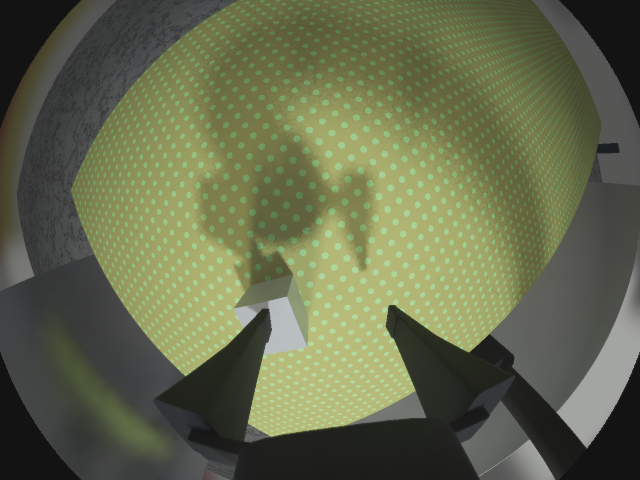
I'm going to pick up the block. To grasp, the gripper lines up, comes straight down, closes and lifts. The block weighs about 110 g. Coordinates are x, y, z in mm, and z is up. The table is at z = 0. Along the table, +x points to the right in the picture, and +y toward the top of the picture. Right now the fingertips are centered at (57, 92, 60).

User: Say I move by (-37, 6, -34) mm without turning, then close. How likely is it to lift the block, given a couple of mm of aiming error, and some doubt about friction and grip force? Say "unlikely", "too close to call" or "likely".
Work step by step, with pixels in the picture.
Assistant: Open fingertips: (237, 292) and (334, 293)
Their height above the table: 26 mm
Way in: clear.
The fingers overlap it by 23 mm from their tips.
Width at the pads: 47 mm
Once gripped, the pads press on it head-on.
Weight: about 110 g
Center of mass: (275, 314), 23 mm horizontally from the middle of where it's gripped
The pads can hold that.
Answer: likely
